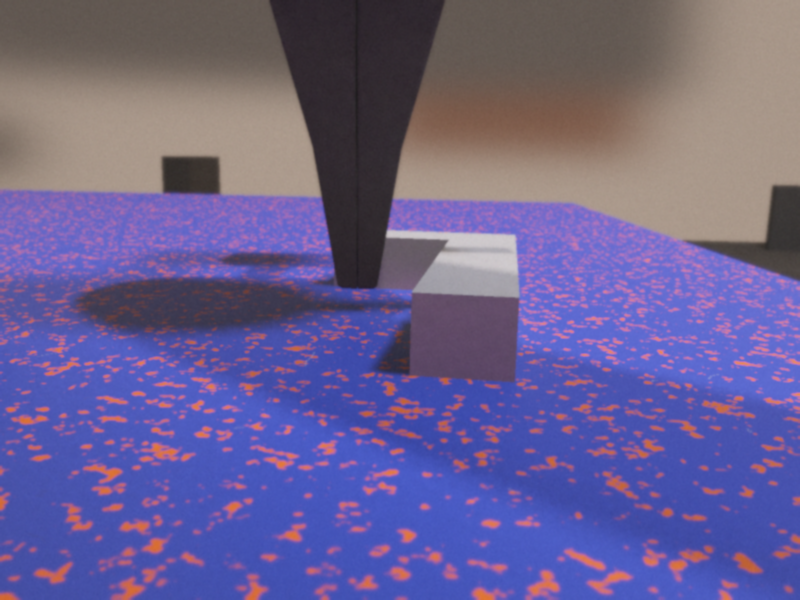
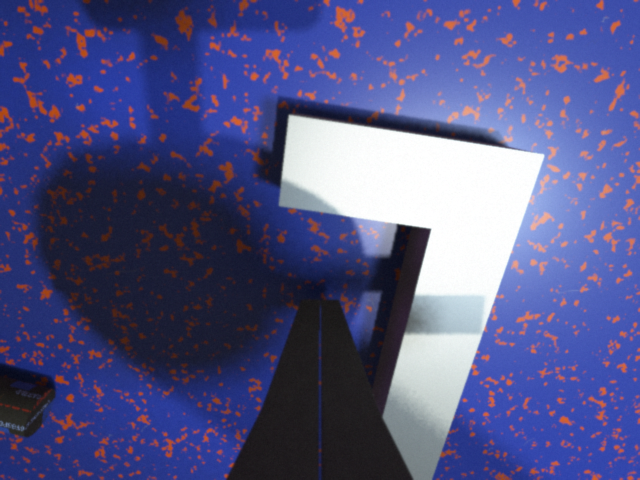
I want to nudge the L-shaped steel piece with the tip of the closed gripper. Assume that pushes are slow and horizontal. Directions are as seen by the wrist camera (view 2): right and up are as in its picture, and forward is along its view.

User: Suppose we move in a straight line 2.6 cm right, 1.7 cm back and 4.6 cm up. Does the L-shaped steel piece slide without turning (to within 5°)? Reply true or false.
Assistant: false

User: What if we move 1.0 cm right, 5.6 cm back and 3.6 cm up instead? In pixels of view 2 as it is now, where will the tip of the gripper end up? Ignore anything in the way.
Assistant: (378, 160)
